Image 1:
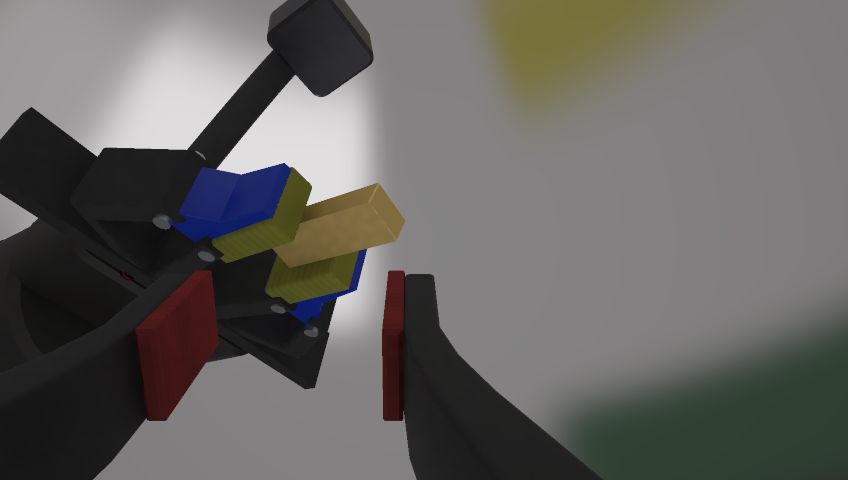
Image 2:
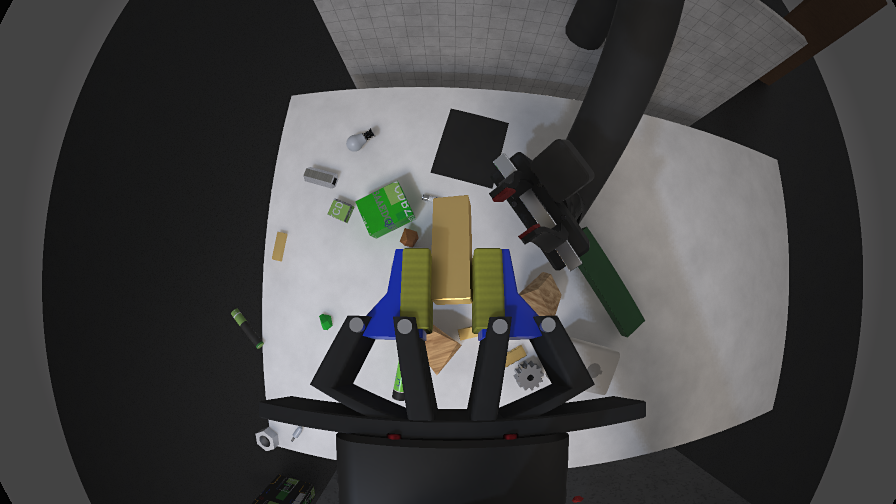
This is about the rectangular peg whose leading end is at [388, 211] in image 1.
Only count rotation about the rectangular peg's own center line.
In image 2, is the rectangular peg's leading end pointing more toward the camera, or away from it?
away

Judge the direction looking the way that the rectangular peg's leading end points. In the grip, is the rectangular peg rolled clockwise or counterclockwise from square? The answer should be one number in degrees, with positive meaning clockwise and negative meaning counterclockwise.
-10

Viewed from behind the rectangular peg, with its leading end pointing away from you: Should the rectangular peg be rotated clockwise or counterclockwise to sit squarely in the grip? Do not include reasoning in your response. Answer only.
clockwise

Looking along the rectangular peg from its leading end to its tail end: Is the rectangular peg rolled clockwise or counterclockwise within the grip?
clockwise

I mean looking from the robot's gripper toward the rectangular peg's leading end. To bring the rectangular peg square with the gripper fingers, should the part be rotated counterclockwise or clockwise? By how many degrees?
10° clockwise
